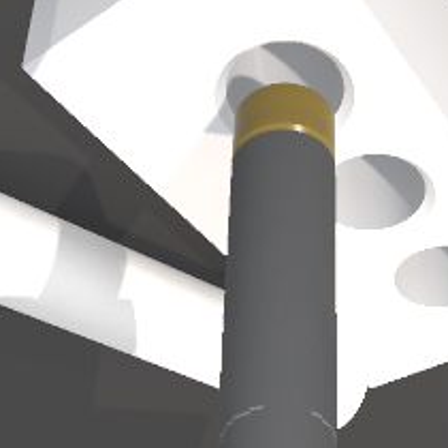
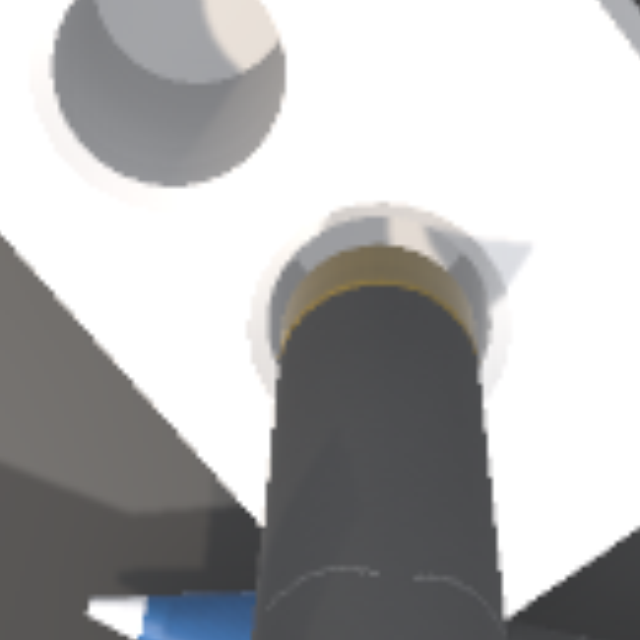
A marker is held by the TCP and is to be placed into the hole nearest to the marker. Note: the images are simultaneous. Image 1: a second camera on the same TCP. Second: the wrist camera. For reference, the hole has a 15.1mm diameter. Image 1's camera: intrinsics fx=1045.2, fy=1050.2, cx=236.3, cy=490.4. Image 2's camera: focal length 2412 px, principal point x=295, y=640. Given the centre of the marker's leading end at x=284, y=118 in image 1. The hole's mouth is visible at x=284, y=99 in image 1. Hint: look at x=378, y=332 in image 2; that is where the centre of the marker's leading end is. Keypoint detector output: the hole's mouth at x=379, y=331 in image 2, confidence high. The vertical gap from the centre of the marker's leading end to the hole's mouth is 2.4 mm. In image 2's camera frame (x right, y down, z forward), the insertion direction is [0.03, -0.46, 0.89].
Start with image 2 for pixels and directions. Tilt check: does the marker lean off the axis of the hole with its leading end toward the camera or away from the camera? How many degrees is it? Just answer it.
0.0 degrees

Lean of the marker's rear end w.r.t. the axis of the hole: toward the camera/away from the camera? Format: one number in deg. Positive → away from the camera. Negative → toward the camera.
0.0

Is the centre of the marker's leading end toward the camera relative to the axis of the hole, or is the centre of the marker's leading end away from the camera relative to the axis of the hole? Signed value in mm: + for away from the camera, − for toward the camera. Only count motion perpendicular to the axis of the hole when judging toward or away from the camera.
-0.8

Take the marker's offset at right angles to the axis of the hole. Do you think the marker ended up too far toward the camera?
Yes
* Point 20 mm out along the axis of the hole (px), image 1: x=281, y=219
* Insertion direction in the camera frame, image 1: [0.04, -0.88, 0.47]
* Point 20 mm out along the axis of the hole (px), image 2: x=380, y=449
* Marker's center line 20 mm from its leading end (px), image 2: x=378, y=452
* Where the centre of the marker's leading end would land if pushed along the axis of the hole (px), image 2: x=378, y=319
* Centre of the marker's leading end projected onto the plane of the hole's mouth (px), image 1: x=284, y=104
